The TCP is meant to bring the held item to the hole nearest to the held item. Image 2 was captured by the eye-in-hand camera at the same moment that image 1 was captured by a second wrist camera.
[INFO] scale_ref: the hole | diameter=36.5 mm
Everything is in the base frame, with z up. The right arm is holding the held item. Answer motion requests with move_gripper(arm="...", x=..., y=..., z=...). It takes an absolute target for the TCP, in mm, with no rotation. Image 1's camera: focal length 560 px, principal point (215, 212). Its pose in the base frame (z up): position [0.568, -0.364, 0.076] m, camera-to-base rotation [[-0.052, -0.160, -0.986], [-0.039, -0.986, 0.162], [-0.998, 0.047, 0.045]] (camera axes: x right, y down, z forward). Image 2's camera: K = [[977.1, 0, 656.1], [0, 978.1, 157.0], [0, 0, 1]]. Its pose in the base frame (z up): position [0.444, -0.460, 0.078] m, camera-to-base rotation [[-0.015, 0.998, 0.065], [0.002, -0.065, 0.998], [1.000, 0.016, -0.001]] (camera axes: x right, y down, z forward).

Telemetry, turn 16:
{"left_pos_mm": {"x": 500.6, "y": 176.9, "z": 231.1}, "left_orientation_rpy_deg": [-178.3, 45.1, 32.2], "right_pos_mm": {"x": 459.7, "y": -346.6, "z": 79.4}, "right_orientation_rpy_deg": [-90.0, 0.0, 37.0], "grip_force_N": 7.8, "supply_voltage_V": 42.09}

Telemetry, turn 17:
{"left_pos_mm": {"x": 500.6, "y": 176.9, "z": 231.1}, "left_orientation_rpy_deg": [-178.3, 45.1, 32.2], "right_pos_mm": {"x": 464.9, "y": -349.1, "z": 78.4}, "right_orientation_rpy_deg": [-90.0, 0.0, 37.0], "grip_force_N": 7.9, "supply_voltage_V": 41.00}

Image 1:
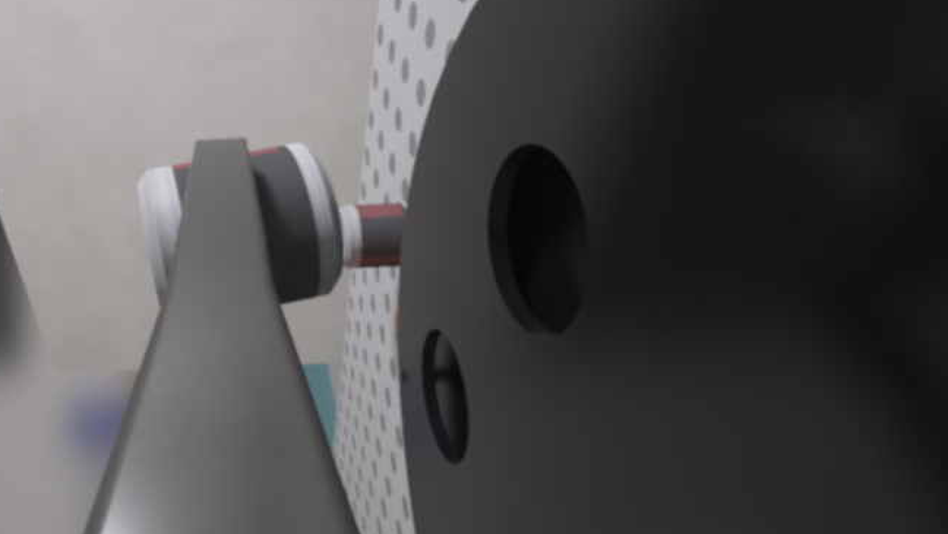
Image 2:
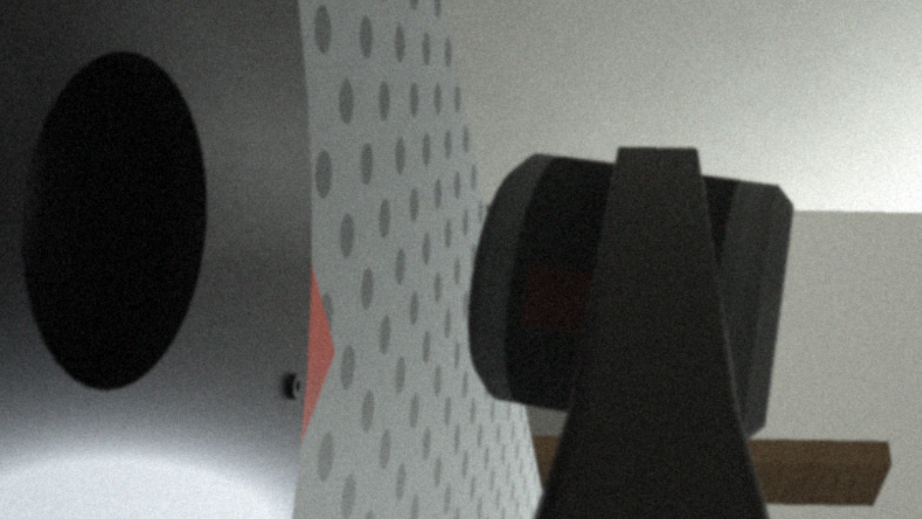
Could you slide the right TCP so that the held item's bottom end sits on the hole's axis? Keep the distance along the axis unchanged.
move_gripper(arm="right", x=458.7, y=-354.5, z=78.4)
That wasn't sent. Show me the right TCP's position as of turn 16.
{"x": 459.7, "y": -346.6, "z": 79.4}
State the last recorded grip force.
7.9 N
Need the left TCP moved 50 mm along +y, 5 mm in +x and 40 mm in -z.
move_gripper(arm="left", x=505.6, y=226.9, z=191.1)
